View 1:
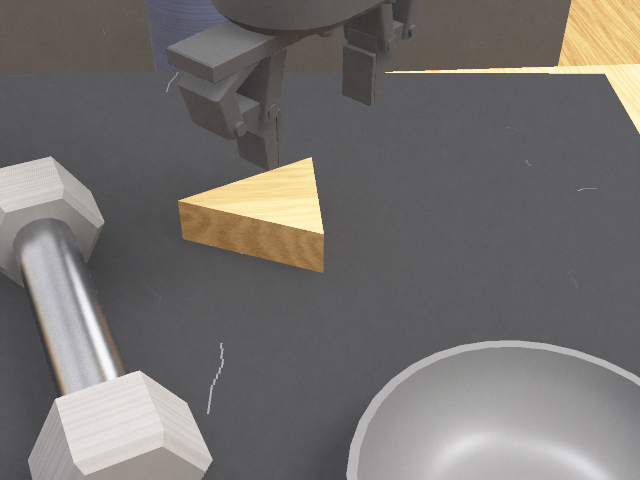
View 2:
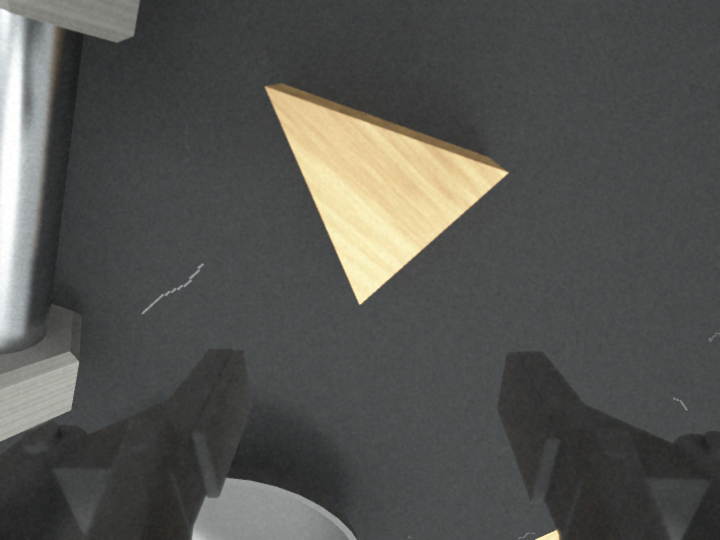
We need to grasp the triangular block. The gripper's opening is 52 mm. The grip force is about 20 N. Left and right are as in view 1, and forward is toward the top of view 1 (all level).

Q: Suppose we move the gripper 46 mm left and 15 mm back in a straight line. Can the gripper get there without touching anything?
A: Yes.
